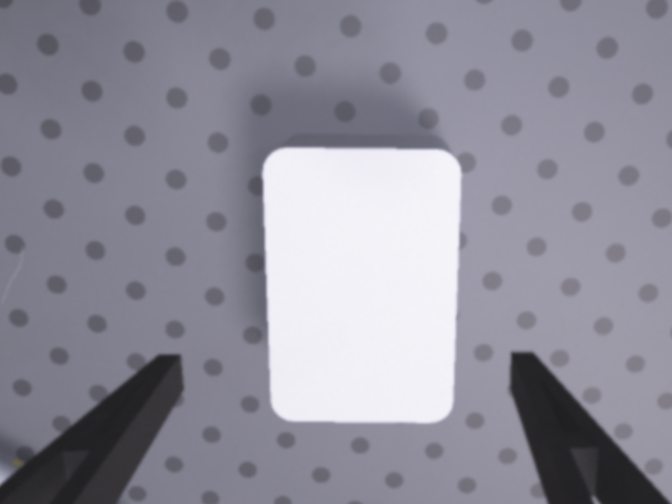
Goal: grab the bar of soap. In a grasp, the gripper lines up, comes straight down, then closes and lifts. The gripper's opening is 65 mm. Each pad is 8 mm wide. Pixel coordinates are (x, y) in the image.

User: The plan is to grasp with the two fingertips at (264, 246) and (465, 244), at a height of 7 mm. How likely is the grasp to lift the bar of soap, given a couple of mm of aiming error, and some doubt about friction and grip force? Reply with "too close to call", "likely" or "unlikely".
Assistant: likely
